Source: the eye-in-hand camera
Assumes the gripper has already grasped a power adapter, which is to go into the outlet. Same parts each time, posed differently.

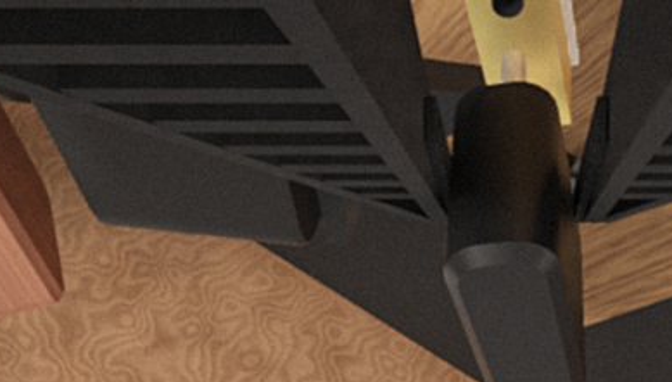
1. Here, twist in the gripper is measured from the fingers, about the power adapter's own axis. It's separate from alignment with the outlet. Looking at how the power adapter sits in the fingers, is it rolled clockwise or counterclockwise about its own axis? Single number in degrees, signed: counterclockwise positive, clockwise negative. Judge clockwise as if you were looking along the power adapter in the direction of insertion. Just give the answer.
10
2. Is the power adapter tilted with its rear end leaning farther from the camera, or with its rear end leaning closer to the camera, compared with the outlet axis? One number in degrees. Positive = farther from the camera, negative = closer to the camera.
2
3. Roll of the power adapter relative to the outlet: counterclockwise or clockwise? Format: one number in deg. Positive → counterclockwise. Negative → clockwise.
-1
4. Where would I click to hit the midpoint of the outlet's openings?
(518, 53)

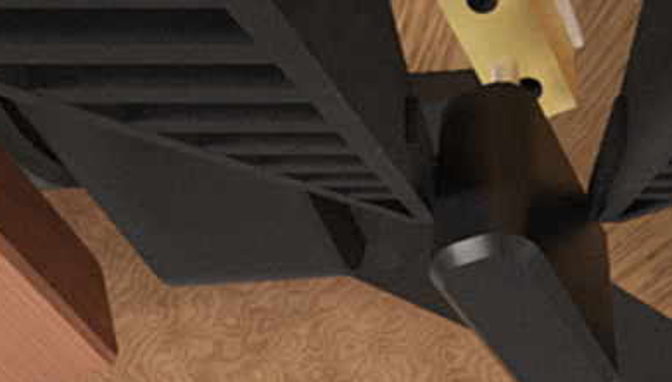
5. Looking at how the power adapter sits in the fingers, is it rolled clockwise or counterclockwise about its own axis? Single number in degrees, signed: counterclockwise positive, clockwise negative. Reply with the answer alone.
24
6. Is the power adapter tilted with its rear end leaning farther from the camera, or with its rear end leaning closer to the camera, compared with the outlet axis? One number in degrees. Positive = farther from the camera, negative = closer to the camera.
0
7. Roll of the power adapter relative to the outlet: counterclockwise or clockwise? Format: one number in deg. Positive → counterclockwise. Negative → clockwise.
1
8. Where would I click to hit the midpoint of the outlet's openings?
(506, 46)

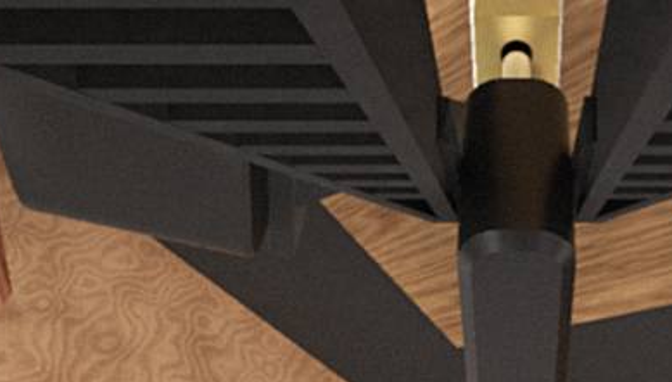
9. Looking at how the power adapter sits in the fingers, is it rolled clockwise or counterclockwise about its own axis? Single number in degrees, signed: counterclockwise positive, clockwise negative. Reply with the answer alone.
0
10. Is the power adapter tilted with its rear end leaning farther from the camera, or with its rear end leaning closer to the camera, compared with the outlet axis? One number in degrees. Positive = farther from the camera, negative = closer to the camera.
0
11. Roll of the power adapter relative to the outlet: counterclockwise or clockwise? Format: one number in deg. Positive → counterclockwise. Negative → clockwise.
0
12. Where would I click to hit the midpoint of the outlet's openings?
(516, 102)

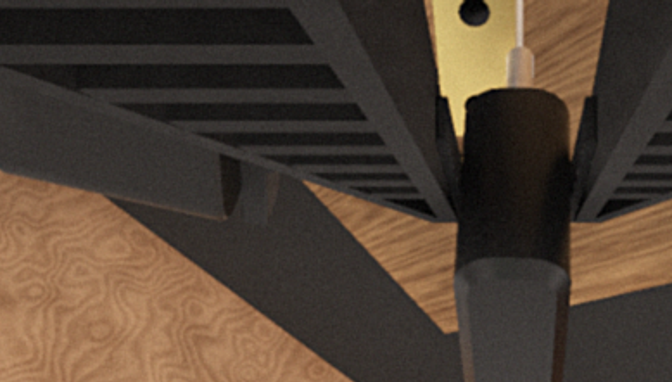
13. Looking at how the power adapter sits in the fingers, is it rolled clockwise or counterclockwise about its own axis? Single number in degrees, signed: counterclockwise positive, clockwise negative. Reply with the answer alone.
0
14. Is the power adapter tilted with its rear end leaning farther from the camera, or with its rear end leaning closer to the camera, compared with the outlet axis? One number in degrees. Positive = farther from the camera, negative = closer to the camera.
6
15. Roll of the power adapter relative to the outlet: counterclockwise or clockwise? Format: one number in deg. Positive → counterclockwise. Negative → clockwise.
0
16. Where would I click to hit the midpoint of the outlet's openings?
(476, 61)

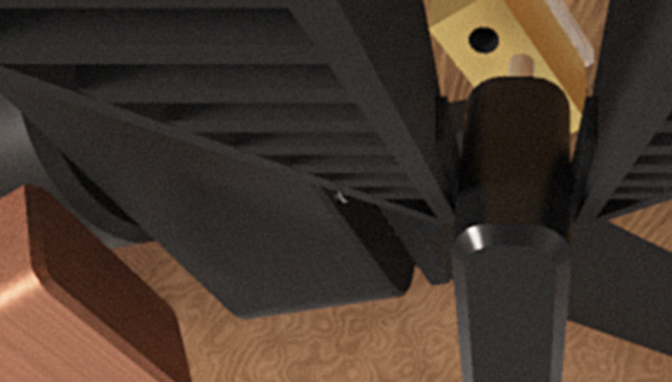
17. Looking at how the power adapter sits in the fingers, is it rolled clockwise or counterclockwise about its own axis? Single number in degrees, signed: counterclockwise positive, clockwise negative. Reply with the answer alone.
0
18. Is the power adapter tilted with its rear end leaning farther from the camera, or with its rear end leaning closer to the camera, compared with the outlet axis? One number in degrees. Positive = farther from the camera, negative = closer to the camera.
-3
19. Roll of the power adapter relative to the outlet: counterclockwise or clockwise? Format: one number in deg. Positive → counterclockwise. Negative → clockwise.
-32
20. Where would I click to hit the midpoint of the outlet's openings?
(513, 79)

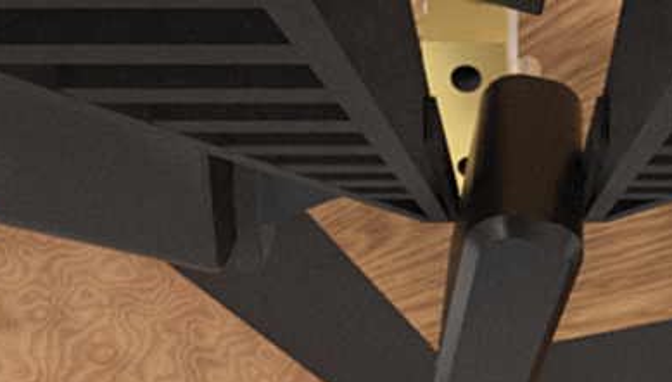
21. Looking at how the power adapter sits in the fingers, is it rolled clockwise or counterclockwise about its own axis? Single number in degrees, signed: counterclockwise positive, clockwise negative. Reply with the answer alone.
-12
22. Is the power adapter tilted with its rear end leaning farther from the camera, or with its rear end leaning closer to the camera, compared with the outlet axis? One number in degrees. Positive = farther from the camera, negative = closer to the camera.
-2
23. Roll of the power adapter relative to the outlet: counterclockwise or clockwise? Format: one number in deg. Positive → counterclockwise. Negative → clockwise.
-12
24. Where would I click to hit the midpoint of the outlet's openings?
(468, 125)

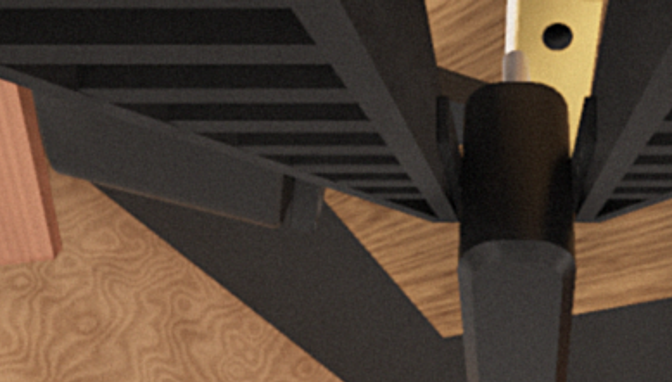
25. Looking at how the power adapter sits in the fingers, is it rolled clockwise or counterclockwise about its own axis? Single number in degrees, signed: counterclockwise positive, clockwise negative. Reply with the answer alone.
0
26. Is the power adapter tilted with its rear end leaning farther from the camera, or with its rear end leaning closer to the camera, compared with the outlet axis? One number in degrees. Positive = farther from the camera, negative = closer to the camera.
2
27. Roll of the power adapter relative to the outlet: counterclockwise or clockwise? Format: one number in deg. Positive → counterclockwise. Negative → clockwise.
3
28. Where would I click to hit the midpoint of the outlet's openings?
(552, 84)

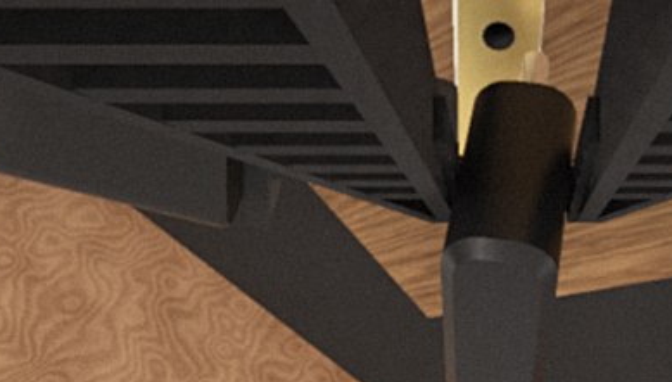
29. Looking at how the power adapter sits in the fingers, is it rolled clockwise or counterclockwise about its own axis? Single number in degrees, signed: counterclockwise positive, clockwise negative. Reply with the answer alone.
-3
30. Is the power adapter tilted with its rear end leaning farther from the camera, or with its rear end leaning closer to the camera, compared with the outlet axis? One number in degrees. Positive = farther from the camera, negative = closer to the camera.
0
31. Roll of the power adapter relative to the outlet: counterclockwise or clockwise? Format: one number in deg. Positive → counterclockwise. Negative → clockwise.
0
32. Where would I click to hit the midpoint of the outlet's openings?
(497, 84)
